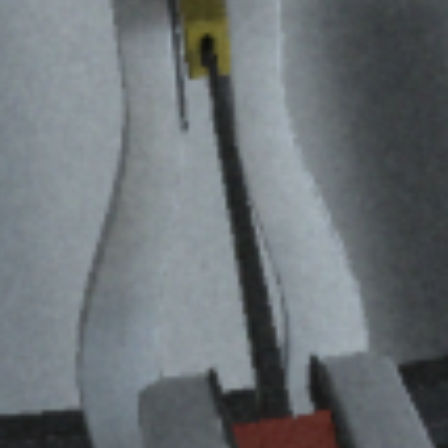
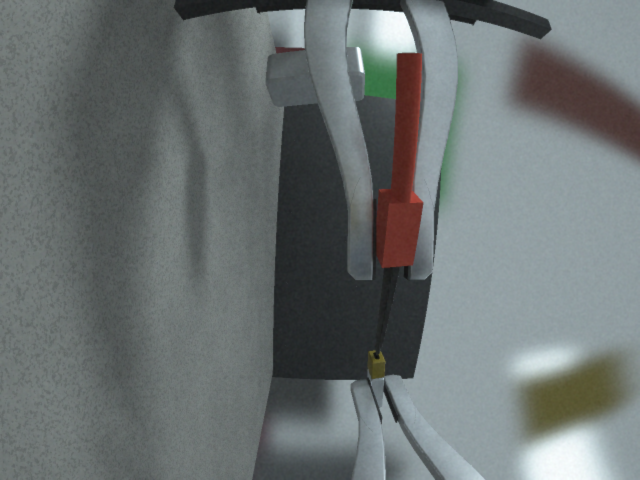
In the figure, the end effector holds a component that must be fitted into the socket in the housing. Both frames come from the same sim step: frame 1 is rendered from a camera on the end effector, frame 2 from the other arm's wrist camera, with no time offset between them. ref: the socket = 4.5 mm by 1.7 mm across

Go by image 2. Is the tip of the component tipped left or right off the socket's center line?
left
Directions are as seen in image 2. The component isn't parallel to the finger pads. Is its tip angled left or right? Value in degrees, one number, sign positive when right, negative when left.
1
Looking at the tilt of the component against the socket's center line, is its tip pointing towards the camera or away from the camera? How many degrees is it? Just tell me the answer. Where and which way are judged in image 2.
away, 17 deg
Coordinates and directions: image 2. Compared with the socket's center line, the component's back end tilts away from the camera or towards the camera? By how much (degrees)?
towards, 17 deg
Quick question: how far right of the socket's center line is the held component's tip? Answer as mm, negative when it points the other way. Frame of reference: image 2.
0.0
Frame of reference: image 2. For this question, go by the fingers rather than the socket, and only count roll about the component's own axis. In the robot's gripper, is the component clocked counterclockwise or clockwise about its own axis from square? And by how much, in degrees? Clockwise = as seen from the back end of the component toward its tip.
Can't tell exactly from this view: somewhere between 0 deg and 32 deg counterclockwise. I'd look again from closer, or from another side.
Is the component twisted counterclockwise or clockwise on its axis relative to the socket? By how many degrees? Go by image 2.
Unclear from this view: somewhere between 15 deg clockwise and 17 deg counterclockwise. I'd look again from closer, or from another side.
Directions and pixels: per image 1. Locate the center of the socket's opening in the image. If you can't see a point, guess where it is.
(208, 51)
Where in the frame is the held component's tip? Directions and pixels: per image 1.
(209, 58)
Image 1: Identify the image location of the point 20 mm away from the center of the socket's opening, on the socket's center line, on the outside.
(234, 182)
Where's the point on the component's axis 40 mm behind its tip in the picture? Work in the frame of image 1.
(277, 426)
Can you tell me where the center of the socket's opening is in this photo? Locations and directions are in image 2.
(376, 355)
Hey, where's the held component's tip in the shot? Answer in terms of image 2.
(376, 353)
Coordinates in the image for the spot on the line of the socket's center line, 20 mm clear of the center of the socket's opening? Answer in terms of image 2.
(377, 305)
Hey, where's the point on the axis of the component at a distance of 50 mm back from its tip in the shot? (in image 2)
(397, 225)
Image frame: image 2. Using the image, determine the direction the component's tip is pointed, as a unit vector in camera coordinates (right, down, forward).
[0.03, 0.84, 0.54]
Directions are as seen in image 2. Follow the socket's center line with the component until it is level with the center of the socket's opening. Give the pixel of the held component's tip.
(376, 355)
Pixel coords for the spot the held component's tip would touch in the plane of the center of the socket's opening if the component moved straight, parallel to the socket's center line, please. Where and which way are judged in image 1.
(208, 51)
